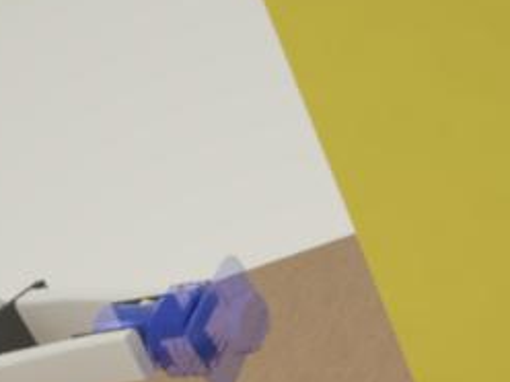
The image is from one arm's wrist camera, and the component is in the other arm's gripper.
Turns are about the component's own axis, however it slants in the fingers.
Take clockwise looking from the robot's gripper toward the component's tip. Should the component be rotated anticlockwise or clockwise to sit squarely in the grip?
Anticlockwise
